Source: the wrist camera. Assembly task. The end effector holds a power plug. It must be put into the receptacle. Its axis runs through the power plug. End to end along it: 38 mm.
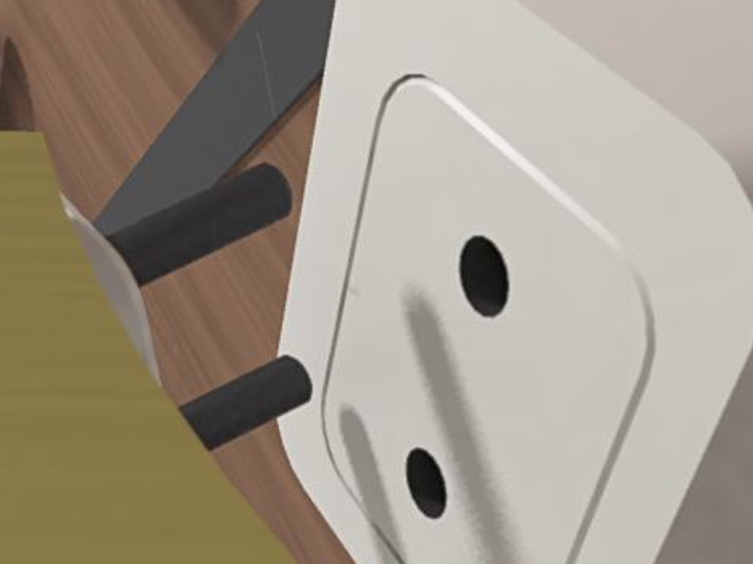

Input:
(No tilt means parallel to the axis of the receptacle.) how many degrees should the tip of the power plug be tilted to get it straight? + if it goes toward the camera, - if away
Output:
-4°
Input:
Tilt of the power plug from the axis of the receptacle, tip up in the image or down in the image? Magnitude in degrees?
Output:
up, 13°
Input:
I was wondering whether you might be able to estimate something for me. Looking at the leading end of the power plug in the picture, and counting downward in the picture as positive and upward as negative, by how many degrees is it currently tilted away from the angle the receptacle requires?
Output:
-13°
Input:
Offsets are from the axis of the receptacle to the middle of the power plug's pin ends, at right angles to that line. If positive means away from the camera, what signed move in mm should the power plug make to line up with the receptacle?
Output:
-11.0 mm
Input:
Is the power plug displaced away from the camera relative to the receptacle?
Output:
Yes
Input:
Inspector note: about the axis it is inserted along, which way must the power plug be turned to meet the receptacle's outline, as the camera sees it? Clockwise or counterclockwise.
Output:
clockwise
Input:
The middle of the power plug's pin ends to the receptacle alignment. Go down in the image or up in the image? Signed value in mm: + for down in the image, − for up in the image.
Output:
+9.7
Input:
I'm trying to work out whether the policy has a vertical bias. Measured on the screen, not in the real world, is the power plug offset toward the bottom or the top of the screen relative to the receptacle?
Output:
Top
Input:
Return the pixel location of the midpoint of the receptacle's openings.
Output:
(452, 386)
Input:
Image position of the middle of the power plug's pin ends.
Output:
(291, 287)
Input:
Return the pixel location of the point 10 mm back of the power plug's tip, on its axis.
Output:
(178, 342)
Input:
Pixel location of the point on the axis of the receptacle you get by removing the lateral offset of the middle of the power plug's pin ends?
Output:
(390, 401)
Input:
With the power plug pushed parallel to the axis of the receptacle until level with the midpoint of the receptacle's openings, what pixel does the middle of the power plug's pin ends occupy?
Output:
(348, 275)
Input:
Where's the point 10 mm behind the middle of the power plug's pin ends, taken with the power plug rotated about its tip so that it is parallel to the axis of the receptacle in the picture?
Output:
(171, 312)
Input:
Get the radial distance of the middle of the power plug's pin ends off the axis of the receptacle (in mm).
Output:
14.7 mm
